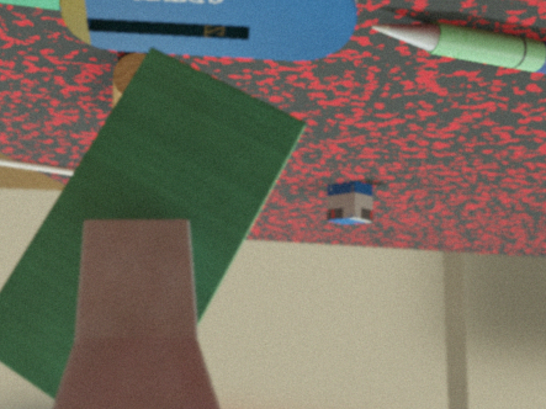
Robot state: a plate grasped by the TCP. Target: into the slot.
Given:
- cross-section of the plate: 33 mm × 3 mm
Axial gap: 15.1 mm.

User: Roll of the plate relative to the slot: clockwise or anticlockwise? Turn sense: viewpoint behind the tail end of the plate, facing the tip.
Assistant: Clockwise
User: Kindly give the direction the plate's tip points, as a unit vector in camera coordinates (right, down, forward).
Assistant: [0.51, -0.82, 0.25]
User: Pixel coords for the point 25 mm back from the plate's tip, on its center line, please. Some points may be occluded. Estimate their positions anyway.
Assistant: [160, 199]
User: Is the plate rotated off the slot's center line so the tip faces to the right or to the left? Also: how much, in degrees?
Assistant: Right, 23°
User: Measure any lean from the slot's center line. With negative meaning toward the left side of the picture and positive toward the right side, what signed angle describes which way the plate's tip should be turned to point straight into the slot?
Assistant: -23°
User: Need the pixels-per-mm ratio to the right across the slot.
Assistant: 4.8
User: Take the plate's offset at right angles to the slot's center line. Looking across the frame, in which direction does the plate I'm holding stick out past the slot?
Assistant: To the right.
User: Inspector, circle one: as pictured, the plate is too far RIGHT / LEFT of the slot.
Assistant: Right
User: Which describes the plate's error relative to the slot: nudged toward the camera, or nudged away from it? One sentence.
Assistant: It's nudged toward the camera.
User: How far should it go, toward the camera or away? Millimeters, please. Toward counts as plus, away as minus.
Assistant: -1 mm
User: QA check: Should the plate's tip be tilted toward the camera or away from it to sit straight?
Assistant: The tip should be tilted 25° away from the camera.
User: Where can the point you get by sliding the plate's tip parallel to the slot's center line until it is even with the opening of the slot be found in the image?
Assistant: [230, 31]
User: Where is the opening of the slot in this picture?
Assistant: [167, 28]
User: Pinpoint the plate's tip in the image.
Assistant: [226, 85]
